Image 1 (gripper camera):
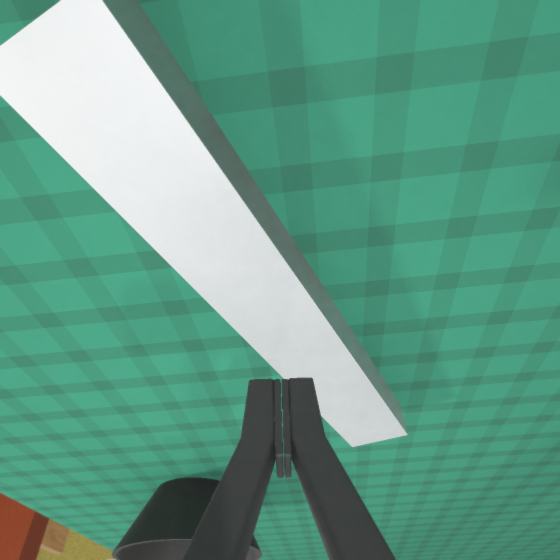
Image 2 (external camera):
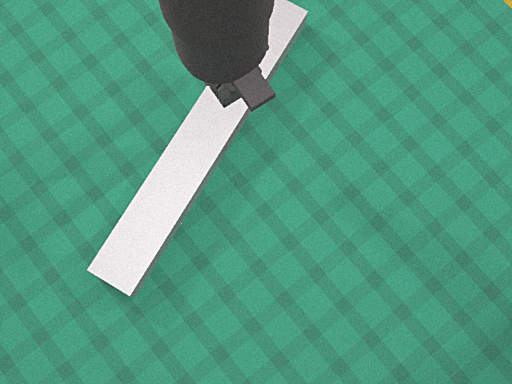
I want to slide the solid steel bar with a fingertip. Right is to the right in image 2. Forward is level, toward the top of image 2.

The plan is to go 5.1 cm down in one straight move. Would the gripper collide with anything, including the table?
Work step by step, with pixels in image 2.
Path of the gripper's tip: [226, 91] to [229, 116]
Height above the table: 6.4 cm to 1.2 cm
After 4.3 cm, a finger hits the solid steel bar at [218, 116].
Answer: Yes.
